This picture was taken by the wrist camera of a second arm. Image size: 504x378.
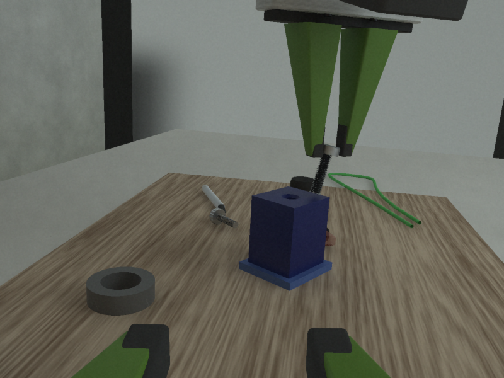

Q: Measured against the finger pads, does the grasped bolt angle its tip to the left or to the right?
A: Left
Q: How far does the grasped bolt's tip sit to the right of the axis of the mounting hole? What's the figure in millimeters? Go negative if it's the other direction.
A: 16.2
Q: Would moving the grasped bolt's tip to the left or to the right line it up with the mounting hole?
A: Left
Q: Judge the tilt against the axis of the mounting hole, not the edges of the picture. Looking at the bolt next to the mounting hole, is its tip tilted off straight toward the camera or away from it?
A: Its tip is tilted off toward the camera.
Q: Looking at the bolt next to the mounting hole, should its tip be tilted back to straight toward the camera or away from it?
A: Its tip should be tilted back away from the camera.
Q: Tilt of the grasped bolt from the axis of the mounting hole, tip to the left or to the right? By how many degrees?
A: 12 deg left
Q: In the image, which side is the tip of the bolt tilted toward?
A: Left
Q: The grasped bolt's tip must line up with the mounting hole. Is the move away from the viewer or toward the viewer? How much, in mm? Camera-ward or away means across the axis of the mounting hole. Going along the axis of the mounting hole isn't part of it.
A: Unclear from this view: somewhere between 14.0 mm toward and 3.0 mm toward. I'd look again from closer, or from another side.
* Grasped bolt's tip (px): (314, 193)
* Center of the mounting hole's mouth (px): (290, 196)
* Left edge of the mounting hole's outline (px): (283, 196)
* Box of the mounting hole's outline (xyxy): [283, 194, 297, 198]
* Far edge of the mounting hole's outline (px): (290, 194)
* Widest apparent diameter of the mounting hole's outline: 13 px
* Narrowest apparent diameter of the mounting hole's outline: 4 px
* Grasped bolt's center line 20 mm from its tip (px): (323, 165)
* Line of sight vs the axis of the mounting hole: 74 deg
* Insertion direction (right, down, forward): [-0.05, 0.96, 0.26]
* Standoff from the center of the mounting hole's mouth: 2.4 mm
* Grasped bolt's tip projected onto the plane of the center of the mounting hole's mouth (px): (314, 196)
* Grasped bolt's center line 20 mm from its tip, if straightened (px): (317, 164)
